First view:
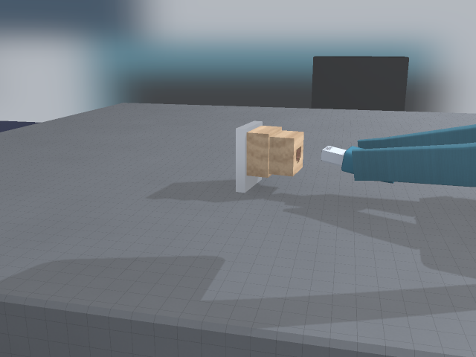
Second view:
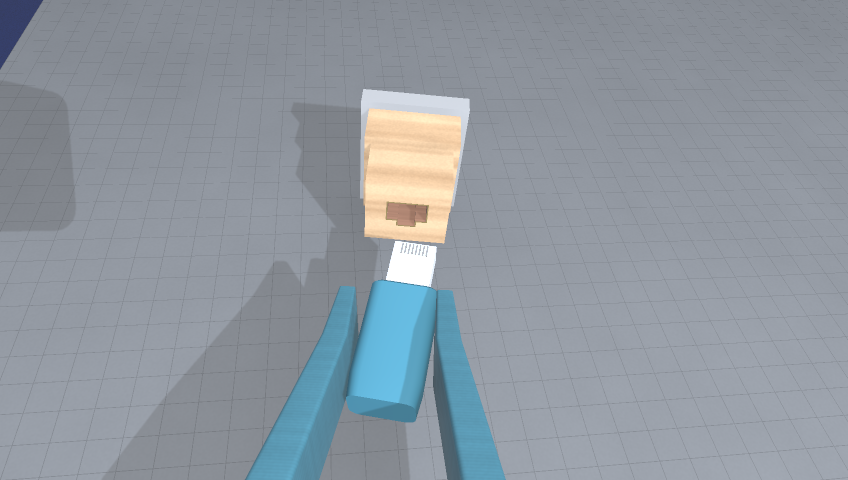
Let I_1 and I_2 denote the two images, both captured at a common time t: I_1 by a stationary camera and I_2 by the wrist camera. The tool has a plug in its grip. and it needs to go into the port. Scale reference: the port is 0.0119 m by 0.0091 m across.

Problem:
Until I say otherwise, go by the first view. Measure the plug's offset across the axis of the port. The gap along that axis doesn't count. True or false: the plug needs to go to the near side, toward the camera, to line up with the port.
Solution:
True

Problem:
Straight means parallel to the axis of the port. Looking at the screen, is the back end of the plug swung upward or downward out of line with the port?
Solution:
downward

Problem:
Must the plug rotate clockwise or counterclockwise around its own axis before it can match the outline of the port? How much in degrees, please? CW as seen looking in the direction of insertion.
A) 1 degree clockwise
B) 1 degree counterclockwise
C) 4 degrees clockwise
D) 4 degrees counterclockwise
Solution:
C

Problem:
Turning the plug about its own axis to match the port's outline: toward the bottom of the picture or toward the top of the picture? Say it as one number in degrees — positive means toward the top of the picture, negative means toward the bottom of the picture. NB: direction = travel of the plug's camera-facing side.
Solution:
4

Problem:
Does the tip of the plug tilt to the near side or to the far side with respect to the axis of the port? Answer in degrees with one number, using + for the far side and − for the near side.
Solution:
5
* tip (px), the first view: [324, 152]
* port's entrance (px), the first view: [298, 153]
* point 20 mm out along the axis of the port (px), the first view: [329, 156]
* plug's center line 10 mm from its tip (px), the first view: [338, 156]
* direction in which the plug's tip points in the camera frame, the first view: [-0.87, -0.25, 0.43]
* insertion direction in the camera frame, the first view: [-0.93, -0.09, 0.35]
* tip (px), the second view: [416, 249]
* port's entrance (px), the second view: [407, 212]
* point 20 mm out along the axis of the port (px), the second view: [403, 262]
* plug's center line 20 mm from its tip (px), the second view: [402, 311]
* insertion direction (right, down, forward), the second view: [0.03, -0.73, 0.68]
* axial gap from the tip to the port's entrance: 0.0160 m
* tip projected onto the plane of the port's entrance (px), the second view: [418, 209]
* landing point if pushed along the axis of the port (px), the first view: [299, 150]
